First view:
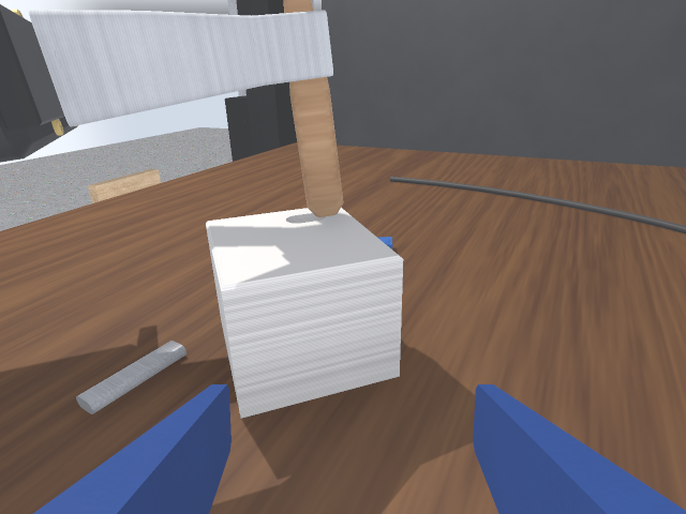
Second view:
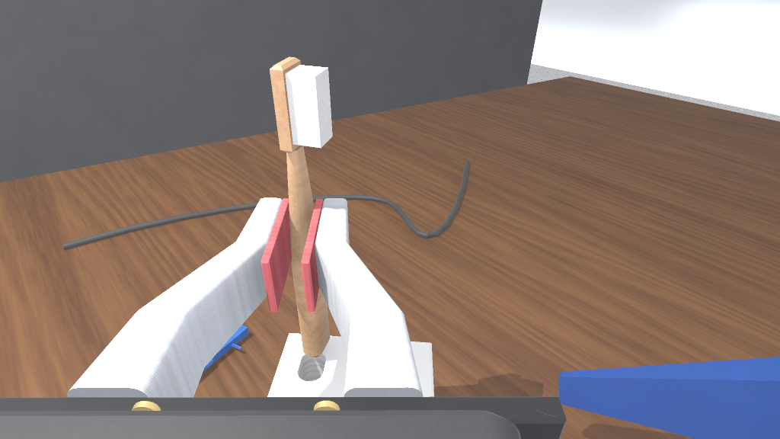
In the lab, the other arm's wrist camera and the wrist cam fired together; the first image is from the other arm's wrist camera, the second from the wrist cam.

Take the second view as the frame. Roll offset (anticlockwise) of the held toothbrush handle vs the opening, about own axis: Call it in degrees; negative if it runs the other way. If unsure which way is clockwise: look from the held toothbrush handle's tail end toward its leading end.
-14

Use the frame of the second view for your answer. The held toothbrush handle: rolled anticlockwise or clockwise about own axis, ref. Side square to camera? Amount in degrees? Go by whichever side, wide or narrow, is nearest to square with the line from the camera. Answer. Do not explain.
clockwise, 29°

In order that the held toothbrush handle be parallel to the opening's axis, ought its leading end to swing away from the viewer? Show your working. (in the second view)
Leading end at (317, 349)
50 mm back along its center line: (306, 255)
If it were straight, that would be at (314, 248)
The difference has a component of 5.5 px toward the viewer
At about 1.49 px/mm, that's 5.5 / 1.49 = 3.7 mm
Its tail end leans asin(3.7 / 50) = 4° that way, so its leading end points away from the viewer
Answer: no

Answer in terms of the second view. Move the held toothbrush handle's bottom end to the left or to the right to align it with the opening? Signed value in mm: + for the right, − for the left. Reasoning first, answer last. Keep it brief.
Leading end at (317, 349), opening at (312, 365)
Gap along the axis ≈ 0.5 mm
Pushed straight in, it lands at (317, 350)
Its miss has a component of 6.1 px to the right
Scale that way ≈ 2.46 px/mm
Offset = 6.1 / 2.46 = 2.5 mm
Answer: -2.5

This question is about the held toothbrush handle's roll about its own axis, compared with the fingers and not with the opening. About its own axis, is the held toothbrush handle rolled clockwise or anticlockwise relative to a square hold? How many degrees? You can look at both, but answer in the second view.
clockwise, 17°

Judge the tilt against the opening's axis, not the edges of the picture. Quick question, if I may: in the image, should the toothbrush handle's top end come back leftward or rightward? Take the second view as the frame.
It should come back 3° rightward.

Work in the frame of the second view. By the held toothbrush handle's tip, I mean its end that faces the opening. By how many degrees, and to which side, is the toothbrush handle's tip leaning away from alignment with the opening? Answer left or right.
3 degrees, right

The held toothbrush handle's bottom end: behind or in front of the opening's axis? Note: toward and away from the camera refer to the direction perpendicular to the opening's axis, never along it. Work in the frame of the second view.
behind

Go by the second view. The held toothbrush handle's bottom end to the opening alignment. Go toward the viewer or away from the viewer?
toward

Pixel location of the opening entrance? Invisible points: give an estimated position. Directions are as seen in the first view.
(305, 218)

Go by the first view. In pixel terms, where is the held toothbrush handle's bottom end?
(326, 214)

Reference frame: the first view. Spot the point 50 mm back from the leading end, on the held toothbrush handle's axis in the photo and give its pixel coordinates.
(308, 84)

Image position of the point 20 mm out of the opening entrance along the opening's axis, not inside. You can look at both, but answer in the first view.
(302, 168)

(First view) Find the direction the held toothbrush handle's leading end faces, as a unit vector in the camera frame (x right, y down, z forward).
[0.12, 0.91, 0.40]

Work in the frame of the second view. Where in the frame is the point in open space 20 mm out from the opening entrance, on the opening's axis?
(310, 328)

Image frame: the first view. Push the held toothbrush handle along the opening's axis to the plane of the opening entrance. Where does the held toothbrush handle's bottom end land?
(326, 215)
